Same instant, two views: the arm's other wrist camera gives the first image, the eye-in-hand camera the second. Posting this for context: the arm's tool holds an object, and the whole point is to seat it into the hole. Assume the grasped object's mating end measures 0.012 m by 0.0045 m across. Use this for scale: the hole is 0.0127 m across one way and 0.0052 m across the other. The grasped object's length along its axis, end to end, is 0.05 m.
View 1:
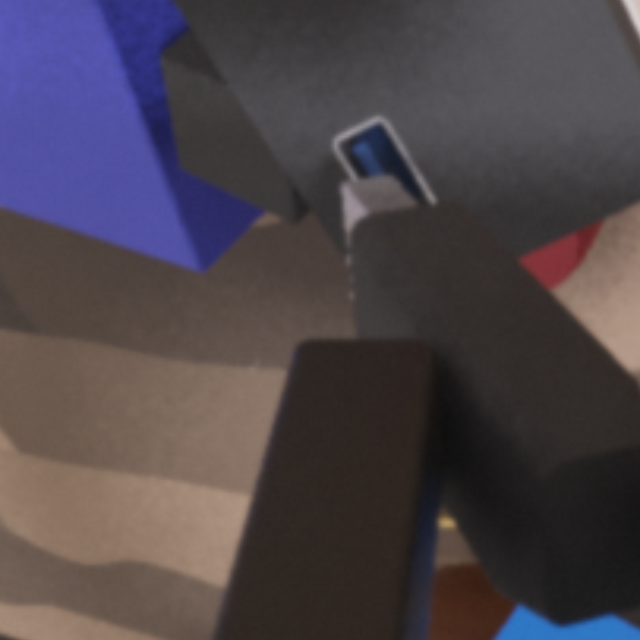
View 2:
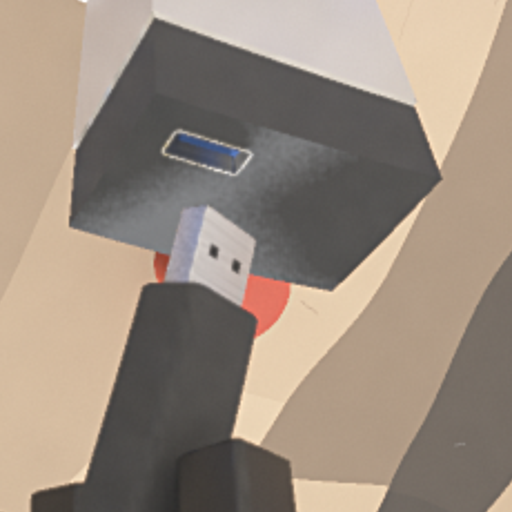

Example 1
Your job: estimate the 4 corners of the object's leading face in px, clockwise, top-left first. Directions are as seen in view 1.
(341, 180), (391, 173), (400, 300), (352, 309)

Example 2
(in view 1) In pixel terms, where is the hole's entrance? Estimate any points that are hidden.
(392, 186)

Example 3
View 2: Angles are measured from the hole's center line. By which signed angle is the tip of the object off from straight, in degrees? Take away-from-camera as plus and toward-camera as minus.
-15°

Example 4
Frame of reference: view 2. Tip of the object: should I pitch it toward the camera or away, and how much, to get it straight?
Away, 15°

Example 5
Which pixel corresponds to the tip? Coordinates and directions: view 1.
(371, 242)

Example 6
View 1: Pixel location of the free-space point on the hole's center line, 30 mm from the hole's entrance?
(362, 343)

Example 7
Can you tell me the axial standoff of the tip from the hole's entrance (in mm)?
13.9

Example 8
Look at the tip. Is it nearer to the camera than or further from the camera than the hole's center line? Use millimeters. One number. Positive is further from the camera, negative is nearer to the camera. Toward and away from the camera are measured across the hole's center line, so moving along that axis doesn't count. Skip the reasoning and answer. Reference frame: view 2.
0.4

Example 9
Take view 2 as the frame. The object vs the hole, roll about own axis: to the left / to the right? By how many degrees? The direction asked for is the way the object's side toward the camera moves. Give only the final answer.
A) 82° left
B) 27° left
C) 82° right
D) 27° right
D

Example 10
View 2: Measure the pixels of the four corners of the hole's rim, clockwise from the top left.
(177, 130), (251, 153), (235, 174), (162, 152)

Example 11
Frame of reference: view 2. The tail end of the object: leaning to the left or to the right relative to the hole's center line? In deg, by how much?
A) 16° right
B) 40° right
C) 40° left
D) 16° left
D

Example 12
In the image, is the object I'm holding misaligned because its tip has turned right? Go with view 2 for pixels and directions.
Yes

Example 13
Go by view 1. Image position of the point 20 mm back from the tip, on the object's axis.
(444, 335)

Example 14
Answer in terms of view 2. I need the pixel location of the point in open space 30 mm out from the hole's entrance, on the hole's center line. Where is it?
(220, 317)

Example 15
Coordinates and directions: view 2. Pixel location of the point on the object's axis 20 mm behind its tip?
(188, 356)

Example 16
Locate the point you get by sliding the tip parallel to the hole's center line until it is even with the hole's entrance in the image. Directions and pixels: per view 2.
(213, 154)

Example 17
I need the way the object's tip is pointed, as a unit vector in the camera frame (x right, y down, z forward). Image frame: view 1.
[-0.37, -0.48, 0.80]

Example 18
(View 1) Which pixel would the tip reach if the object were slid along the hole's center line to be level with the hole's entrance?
(384, 177)

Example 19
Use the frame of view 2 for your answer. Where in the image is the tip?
(220, 223)

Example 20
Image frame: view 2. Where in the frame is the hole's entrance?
(207, 153)
